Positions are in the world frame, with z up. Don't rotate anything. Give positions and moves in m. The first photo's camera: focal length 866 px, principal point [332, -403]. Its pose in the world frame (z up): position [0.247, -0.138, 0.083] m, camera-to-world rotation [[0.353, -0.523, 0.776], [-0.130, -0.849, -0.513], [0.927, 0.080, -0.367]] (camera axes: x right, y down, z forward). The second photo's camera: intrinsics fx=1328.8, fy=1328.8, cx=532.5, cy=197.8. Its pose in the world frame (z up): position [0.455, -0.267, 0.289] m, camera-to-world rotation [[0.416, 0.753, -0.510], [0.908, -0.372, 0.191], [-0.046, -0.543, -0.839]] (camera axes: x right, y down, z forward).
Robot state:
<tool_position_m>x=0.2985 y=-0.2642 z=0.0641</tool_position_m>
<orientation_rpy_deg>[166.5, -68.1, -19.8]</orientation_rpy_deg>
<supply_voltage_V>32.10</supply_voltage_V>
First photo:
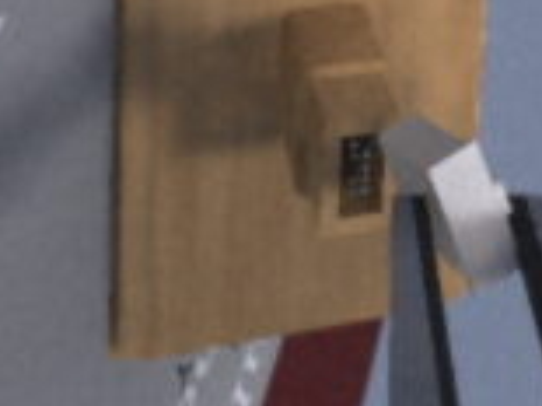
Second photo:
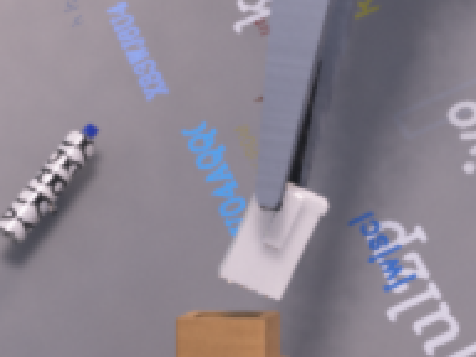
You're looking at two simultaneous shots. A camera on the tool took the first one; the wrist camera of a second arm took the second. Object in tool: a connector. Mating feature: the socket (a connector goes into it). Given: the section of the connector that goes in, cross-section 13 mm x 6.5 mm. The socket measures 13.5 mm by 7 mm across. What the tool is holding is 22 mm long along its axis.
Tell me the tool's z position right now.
0.0641
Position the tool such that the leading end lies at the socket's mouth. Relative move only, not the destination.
x=-0.0003 y=-0.0063 z=-0.0085
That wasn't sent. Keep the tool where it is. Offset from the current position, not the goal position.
x=0.0000 y=0.0000 z=0.0000
